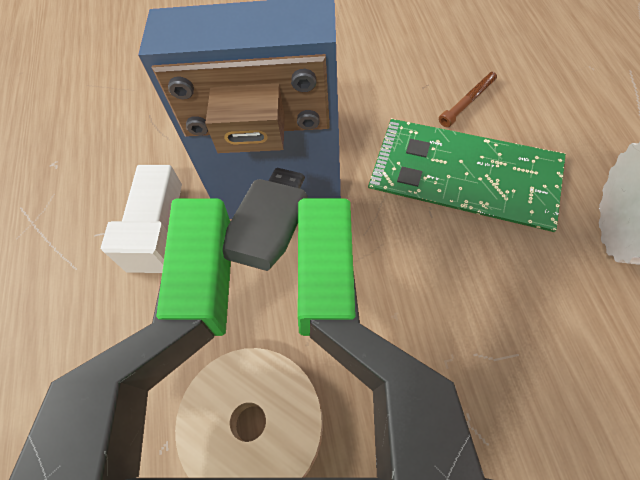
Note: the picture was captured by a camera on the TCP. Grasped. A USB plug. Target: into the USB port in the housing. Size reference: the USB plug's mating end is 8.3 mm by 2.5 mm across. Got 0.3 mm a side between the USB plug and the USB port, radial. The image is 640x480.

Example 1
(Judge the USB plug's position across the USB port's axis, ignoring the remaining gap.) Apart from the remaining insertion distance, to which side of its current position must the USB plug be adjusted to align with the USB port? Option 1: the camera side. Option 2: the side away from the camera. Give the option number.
1
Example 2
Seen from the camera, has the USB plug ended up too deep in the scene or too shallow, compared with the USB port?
Too deep
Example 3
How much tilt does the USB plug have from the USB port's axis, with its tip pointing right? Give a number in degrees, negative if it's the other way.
18.4
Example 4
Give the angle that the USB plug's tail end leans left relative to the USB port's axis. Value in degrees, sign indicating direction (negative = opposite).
18.4
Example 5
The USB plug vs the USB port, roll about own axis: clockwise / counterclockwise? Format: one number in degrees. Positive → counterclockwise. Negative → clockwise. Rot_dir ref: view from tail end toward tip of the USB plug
-4.8
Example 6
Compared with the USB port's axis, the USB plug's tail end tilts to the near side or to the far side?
Near side
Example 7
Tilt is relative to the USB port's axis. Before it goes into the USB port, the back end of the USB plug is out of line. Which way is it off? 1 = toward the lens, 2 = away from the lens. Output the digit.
1
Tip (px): (289, 173)
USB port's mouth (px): (245, 137)
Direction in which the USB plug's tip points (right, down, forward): [0.30, -0.72, 0.63]
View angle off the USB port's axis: 50.6°
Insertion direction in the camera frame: [0.00, -0.89, 0.46]
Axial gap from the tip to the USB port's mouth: 4.1 mm
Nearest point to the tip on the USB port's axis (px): (244, 150)
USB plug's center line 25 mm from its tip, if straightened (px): (287, 262)
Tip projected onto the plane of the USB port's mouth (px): (290, 160)
